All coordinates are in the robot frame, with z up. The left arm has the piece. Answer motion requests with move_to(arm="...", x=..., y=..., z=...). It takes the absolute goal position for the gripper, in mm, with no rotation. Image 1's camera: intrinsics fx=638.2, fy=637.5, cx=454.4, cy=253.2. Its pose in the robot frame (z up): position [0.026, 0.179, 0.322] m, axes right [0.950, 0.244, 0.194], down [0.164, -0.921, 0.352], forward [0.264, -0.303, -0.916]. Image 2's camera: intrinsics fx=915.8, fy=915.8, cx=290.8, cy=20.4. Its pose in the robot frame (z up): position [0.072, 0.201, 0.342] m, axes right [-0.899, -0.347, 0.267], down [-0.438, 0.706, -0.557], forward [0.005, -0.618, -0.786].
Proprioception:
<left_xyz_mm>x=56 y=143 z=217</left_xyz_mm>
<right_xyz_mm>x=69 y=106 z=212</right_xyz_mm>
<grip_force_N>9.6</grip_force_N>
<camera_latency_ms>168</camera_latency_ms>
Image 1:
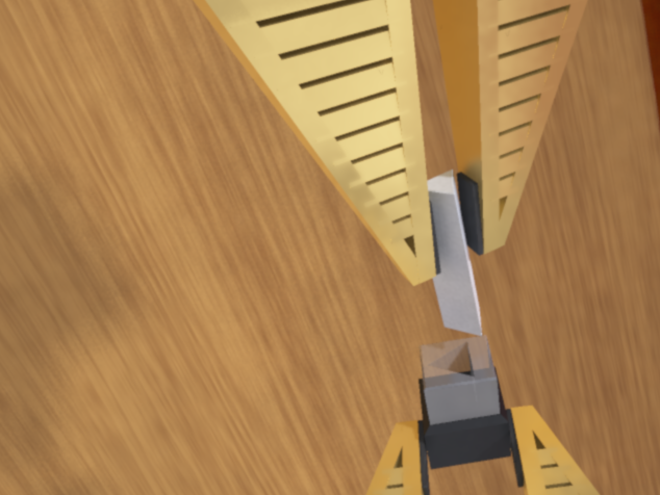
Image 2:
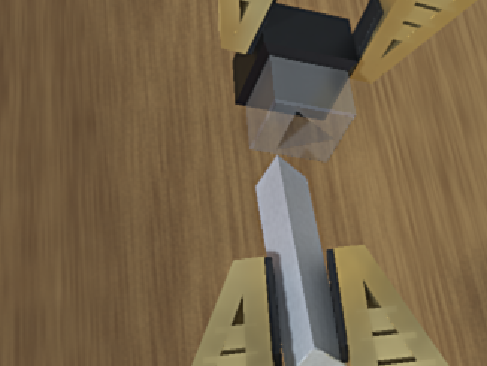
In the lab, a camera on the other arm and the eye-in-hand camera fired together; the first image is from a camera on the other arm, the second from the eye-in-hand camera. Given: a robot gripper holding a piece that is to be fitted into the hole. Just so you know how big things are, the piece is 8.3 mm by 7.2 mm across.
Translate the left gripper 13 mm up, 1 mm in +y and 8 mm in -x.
move_to(arm="left", x=48, y=144, z=230)
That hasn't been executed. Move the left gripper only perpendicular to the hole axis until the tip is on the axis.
move_to(arm="left", x=53, y=141, z=220)
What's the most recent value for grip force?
9.6 N
